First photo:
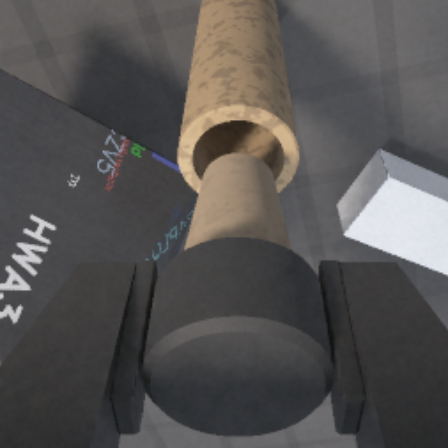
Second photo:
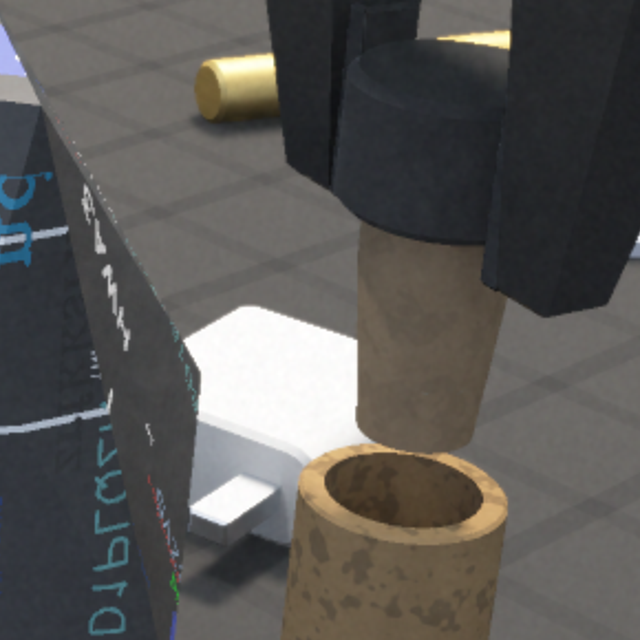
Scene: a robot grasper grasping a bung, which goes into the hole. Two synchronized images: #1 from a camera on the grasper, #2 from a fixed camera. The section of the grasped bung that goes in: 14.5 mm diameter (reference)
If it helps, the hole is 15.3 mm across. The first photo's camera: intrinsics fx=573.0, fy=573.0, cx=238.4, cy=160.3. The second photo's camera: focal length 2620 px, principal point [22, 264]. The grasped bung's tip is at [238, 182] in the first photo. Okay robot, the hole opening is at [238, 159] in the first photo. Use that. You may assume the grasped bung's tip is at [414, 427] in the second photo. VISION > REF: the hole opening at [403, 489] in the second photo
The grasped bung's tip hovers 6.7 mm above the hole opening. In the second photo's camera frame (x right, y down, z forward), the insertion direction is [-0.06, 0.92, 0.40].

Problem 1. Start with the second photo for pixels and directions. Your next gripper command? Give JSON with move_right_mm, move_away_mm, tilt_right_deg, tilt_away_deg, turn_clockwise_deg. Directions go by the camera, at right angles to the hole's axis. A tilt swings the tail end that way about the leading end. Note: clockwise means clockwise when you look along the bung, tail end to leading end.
{"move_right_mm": -0.2, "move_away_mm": -0.2, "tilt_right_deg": 0, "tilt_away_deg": 0, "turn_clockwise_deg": 0}
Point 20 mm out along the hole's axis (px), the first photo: [238, 242]
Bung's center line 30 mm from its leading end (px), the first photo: [237, 341]
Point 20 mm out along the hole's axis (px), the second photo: [428, 300]
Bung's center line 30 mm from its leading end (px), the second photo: [452, 133]
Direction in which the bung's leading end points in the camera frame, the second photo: [-0.06, 0.92, 0.40]
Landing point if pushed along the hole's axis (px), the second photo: [405, 488]
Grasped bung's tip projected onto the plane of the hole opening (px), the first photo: [238, 158]
